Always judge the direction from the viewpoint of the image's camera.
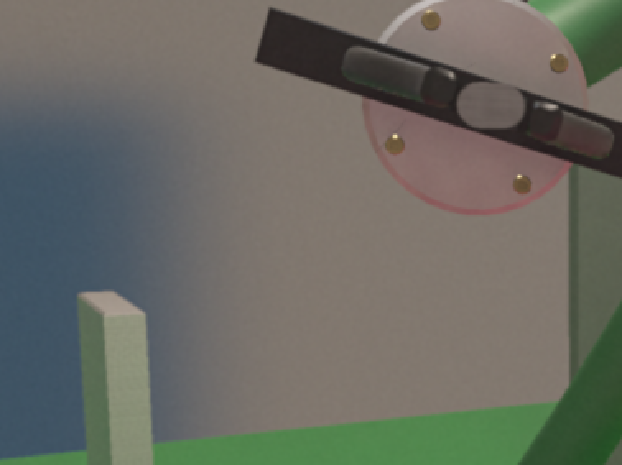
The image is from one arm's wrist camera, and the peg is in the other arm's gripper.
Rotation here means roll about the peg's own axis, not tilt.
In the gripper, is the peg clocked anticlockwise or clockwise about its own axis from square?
anticlockwise
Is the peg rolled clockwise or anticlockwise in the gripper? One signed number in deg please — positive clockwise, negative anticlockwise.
-17
